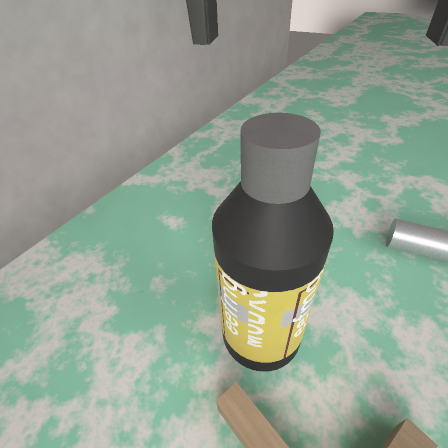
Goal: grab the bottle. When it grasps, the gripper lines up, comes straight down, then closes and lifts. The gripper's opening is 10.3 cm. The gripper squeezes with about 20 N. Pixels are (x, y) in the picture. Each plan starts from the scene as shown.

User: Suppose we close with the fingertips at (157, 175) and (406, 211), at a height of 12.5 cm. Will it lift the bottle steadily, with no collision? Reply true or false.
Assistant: true

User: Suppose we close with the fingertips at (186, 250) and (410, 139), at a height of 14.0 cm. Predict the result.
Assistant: It slips out as the fingers close.

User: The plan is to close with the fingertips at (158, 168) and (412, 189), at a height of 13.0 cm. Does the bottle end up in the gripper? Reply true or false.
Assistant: true

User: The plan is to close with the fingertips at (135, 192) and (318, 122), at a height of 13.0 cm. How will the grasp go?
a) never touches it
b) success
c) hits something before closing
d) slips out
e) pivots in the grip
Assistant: a

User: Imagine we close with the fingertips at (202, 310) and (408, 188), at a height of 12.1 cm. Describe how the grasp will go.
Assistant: The fingers miss it, and close on air.

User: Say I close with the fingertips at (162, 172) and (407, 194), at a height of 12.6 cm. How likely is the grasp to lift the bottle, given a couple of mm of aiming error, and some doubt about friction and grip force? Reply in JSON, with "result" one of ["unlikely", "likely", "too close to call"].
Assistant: {"result": "likely"}
